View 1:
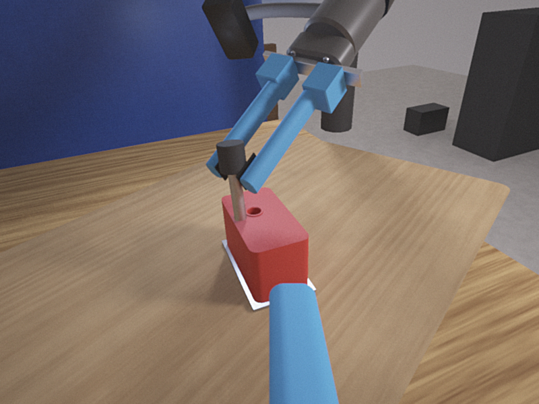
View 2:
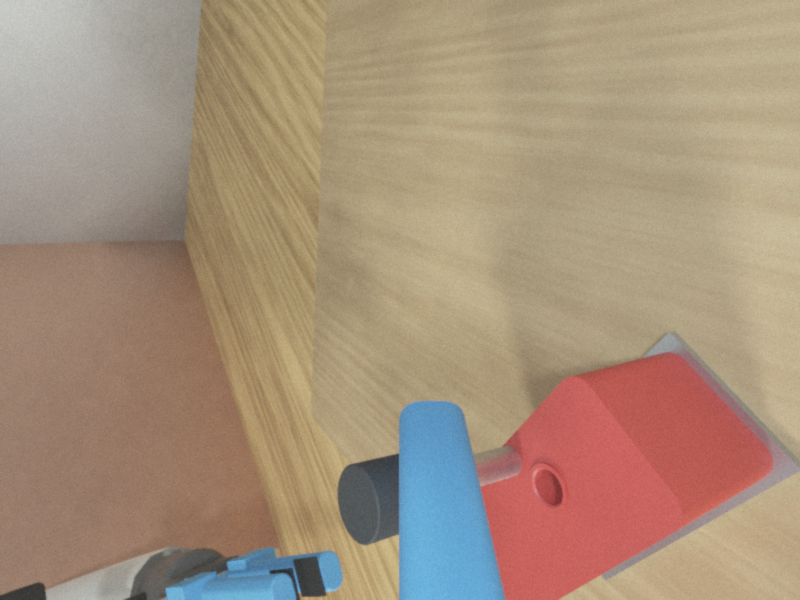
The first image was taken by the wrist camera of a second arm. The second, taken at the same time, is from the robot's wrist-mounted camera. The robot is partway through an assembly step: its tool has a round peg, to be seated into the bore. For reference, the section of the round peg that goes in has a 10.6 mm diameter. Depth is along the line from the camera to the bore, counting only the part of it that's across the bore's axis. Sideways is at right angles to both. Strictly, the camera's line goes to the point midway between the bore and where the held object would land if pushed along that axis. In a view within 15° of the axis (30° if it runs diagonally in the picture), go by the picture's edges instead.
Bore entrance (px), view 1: (254, 210)
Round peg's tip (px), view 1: (240, 218)
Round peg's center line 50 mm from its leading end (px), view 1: (232, 162)
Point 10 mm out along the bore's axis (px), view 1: (253, 201)
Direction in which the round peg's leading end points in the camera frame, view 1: [0.09, 0.91, 0.40]
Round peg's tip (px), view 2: (510, 460)
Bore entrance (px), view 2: (547, 487)
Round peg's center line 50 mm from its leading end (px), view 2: (400, 491)
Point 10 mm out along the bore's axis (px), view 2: (526, 496)
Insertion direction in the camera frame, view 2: [0.84, -0.09, 0.53]
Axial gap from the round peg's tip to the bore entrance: 1 mm
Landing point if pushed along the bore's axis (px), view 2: (511, 460)
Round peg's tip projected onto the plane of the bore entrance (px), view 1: (240, 219)
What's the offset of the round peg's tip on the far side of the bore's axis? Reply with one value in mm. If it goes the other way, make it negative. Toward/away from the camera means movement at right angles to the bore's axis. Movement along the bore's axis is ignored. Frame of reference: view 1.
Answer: -12
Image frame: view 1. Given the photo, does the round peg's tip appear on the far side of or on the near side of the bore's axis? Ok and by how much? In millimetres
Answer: Near side, 12 mm
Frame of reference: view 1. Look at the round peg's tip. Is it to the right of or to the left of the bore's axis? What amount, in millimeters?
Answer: Left, 12 mm
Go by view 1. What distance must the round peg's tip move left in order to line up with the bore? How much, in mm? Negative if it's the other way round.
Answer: -12
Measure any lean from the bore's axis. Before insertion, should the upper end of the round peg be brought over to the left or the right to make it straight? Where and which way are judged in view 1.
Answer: right
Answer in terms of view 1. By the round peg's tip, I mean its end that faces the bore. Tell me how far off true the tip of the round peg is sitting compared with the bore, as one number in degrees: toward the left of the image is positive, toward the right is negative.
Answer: -2°
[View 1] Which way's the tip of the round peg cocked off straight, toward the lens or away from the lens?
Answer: Toward
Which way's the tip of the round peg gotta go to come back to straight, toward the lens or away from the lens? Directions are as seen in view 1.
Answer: Away
